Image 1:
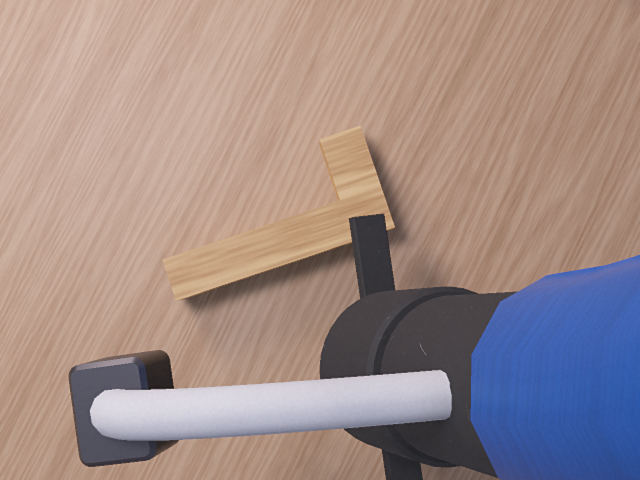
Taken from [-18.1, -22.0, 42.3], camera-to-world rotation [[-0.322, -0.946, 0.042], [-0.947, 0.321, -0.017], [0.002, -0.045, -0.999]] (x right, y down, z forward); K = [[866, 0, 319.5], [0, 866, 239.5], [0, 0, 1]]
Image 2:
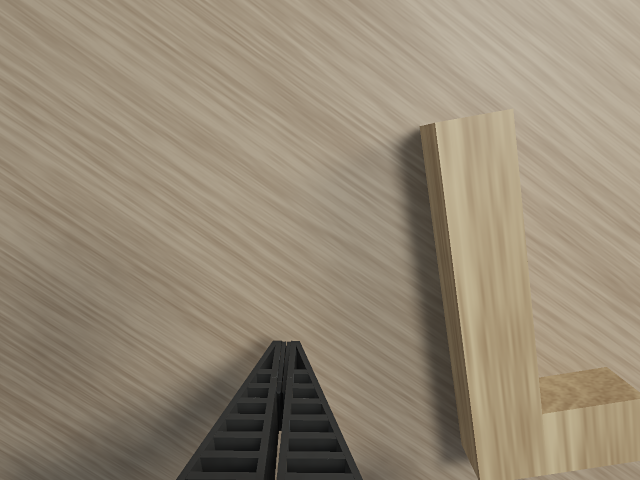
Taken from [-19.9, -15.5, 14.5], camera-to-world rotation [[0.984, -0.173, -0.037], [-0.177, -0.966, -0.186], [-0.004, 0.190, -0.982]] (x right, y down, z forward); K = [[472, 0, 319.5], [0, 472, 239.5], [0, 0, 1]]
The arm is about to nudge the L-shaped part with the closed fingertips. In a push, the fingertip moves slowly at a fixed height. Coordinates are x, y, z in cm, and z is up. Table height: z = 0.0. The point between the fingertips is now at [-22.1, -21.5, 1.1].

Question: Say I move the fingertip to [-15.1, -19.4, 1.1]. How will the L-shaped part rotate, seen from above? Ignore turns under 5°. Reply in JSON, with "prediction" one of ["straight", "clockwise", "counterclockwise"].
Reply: {"prediction": "clockwise"}
